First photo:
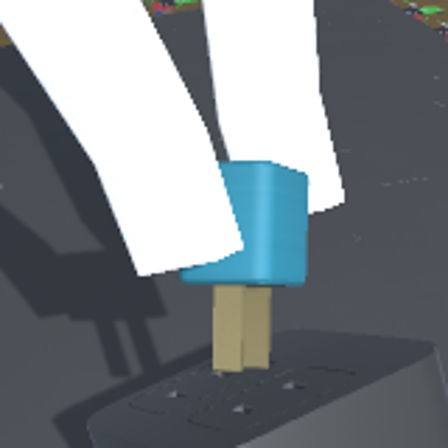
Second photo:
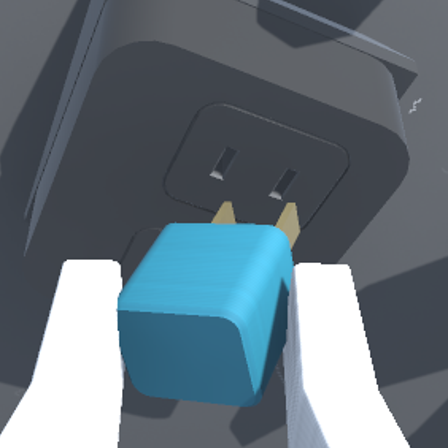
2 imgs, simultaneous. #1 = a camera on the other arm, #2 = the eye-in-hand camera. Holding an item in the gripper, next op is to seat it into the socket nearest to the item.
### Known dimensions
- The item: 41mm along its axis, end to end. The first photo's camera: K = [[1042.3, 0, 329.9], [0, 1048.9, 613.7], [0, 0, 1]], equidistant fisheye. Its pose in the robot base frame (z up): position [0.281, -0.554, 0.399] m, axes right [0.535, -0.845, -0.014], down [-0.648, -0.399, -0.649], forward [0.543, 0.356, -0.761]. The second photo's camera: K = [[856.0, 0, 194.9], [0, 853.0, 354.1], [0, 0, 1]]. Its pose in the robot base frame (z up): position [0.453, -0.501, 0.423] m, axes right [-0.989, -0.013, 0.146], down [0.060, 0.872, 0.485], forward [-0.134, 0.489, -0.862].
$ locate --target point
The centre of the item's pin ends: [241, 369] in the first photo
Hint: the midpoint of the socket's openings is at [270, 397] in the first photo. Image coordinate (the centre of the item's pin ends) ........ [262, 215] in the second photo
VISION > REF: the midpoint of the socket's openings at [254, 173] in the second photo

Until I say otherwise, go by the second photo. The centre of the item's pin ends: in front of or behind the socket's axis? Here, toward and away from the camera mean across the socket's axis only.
Behind
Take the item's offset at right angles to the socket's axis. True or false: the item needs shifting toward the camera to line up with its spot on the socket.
True
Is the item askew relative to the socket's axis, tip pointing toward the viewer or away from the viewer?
Away
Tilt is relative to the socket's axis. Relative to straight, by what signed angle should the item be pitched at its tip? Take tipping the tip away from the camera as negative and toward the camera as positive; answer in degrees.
+10°
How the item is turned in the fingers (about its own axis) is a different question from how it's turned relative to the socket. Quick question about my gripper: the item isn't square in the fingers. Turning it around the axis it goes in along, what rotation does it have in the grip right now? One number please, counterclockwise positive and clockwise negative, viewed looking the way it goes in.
13°
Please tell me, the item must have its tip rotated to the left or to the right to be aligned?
To the left.
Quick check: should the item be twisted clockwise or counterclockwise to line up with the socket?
clockwise
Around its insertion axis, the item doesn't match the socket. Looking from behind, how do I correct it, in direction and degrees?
Clockwise by 38°
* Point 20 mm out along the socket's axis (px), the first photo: [242, 305]
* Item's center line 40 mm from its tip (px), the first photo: [246, 175]
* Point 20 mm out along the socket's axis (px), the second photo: [257, 248]
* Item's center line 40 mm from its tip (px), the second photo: [186, 353]
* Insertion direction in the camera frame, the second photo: [0.02, -0.79, 0.61]
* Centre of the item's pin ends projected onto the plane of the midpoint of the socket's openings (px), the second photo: [261, 190]
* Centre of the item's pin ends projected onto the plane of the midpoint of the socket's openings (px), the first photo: [251, 401]
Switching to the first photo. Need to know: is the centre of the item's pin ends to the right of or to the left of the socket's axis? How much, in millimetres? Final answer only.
Left, 4.1 mm
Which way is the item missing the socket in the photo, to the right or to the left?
It's missing it to the left.
